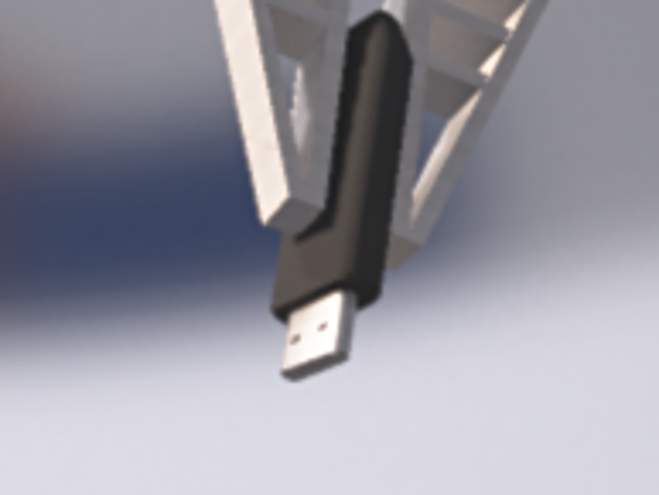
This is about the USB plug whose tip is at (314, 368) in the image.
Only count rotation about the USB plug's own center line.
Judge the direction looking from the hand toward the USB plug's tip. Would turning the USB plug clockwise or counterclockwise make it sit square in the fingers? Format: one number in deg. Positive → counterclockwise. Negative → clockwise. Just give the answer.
-16.5

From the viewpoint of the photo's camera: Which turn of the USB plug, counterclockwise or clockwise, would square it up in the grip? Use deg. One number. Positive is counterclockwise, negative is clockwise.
16.5
